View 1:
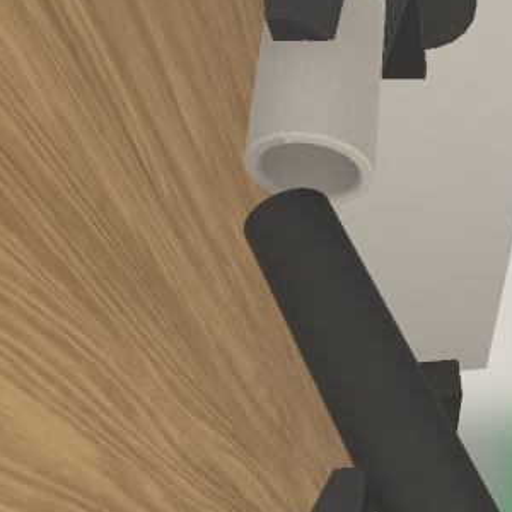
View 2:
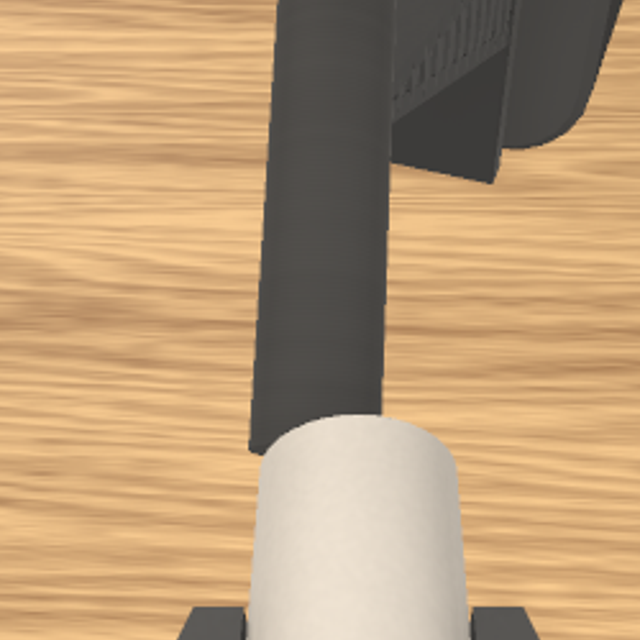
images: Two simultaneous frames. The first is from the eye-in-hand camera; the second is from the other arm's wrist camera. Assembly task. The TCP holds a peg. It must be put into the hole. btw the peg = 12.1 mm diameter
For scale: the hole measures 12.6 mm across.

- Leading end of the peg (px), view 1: (288, 219)
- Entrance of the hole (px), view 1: (310, 173)
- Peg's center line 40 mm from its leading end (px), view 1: (423, 483)
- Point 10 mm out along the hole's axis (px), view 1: (303, 241)
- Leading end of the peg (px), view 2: (314, 453)
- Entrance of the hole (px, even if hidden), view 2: (358, 472)
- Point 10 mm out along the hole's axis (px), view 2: (358, 383)
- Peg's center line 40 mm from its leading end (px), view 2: (334, 57)
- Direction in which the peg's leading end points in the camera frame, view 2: [-0.04, 0.97, -0.22]
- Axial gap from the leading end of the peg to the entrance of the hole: 4.6 mm
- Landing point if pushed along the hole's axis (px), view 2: (313, 495)
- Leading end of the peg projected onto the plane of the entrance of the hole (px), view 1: (291, 190)

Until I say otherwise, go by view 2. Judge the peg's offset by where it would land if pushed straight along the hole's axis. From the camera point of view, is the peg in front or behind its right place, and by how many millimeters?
Behind, 3.6 mm

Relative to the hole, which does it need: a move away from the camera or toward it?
toward

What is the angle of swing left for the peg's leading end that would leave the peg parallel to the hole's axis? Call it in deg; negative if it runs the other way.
-1.5

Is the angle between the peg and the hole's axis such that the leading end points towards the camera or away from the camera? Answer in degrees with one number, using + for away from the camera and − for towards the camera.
28.9

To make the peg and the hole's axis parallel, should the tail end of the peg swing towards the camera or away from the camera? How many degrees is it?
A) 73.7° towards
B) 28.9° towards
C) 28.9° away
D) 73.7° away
C

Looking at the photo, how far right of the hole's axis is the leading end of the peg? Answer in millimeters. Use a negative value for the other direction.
-3.9

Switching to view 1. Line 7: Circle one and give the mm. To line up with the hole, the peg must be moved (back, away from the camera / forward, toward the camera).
Forward, toward the camera, 4.9 mm

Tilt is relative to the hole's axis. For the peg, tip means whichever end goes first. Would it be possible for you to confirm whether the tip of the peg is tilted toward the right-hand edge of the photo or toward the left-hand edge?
It is tilted toward the left-hand edge.

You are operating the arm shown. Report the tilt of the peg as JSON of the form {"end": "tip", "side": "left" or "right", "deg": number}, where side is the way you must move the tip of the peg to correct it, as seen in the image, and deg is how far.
{"end": "tip", "side": "right", "deg": 26.7}

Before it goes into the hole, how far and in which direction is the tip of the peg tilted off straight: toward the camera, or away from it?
11.6° away from the camera
